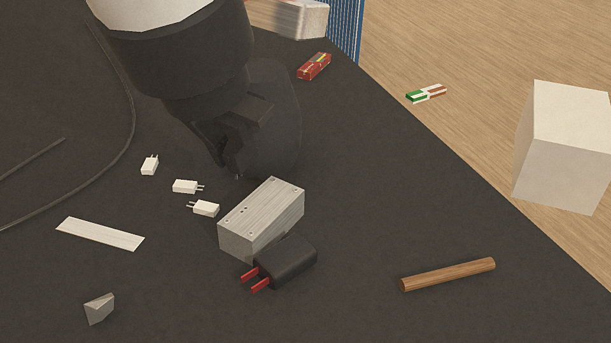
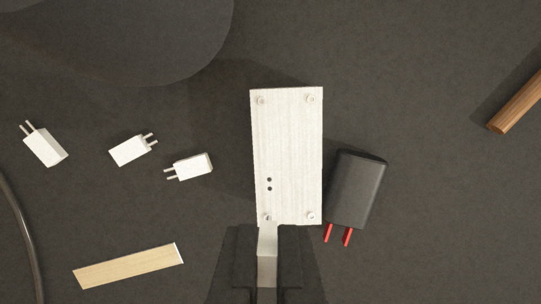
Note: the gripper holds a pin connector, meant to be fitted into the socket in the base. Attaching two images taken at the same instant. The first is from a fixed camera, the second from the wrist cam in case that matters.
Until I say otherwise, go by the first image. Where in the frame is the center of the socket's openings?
(243, 209)

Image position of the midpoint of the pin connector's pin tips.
(238, 177)

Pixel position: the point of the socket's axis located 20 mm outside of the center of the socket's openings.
(242, 190)

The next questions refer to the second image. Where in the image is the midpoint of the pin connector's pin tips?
(269, 223)

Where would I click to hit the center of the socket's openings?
(269, 184)

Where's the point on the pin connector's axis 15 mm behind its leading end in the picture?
(268, 245)

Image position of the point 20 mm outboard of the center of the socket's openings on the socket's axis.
(269, 200)

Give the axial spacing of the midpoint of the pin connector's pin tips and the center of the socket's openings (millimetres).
35

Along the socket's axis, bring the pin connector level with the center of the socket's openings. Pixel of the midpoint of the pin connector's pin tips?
(269, 189)

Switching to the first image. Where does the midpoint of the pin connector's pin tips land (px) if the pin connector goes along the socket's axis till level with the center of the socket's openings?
(241, 211)

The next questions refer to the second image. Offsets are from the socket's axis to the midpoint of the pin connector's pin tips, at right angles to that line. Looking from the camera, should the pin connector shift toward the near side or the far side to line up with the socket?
Near side

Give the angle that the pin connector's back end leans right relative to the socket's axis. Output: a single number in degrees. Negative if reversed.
-1

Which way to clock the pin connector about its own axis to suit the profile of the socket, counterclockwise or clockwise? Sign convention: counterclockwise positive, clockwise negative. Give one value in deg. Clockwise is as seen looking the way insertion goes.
3
